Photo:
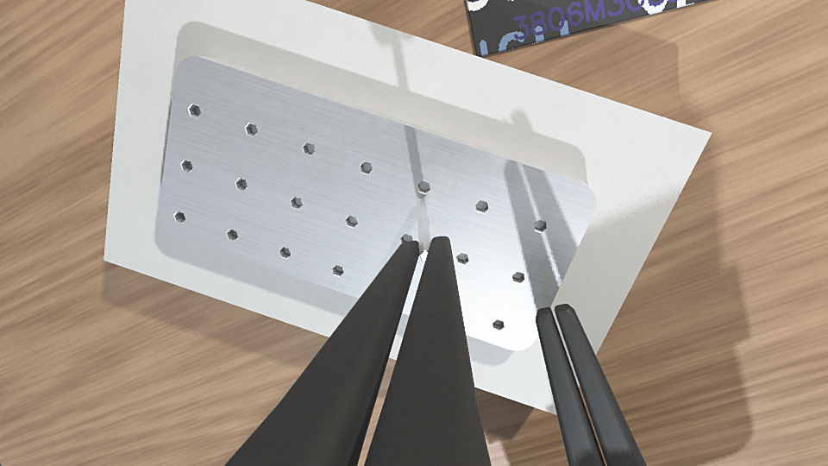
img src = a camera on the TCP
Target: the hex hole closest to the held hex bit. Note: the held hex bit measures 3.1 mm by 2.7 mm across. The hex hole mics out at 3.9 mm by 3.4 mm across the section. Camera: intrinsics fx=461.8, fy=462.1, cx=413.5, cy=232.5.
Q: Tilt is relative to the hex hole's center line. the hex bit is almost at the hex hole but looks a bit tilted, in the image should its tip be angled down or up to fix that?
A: its tip should be angled down.
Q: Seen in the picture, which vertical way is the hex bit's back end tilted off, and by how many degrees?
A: Down, 5°
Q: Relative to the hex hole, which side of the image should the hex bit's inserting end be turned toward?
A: Right
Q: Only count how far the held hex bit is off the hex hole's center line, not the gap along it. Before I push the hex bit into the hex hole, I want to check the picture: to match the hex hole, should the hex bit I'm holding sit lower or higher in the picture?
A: higher
